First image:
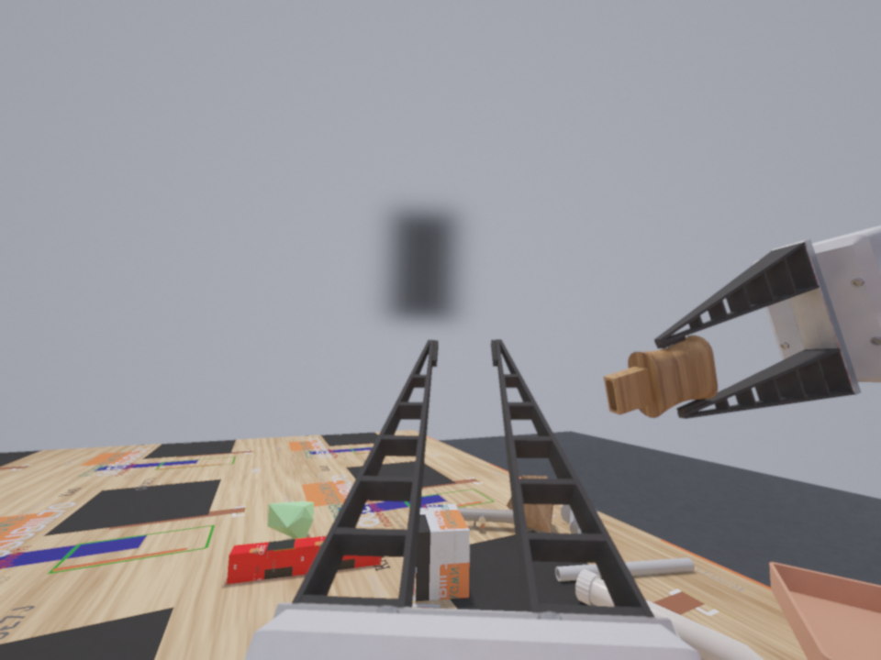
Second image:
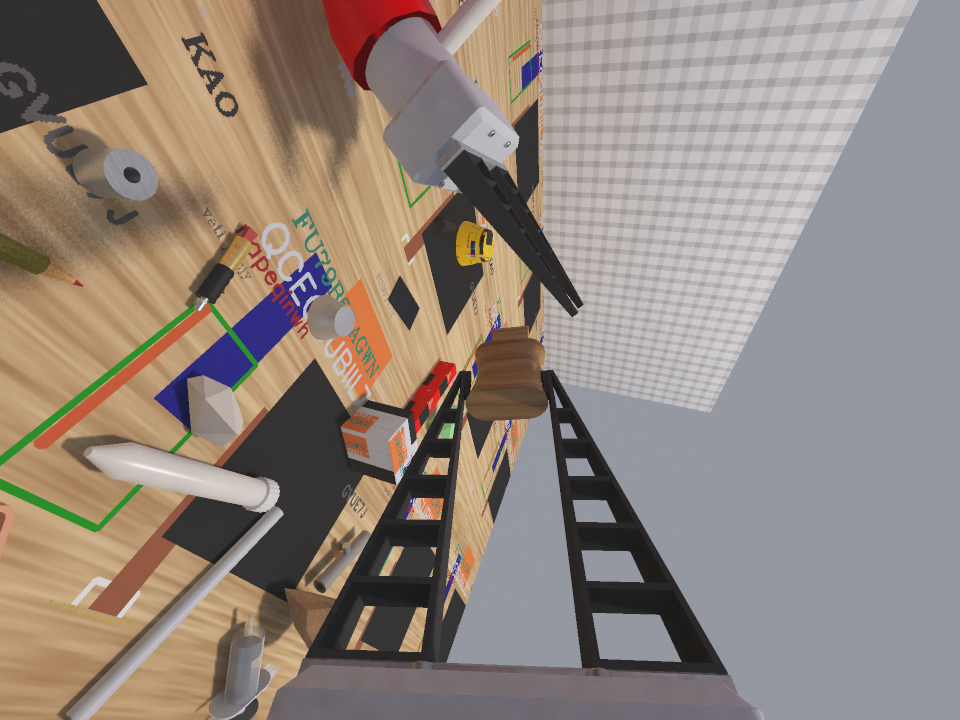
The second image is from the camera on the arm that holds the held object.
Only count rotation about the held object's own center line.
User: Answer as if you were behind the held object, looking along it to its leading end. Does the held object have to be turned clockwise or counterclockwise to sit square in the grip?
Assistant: clockwise
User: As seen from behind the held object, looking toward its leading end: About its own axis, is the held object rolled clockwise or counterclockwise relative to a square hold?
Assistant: counterclockwise
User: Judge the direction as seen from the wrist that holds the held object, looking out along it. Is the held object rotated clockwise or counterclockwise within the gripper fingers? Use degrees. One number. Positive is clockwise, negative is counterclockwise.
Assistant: -8
